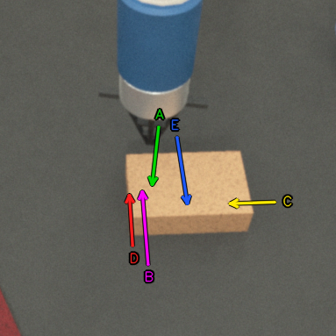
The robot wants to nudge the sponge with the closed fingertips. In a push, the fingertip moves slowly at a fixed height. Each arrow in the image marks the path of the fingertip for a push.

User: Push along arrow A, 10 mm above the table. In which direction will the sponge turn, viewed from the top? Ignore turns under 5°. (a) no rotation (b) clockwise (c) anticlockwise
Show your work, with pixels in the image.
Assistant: The push goes from (158, 126) to (152, 184).
In the image, it goes mostly down.
The center of mass is at (185, 192).
The push's line passes left of the center of mass.
Pushing down, left of the center of mass, turns it counterclockwise.
Answer: c
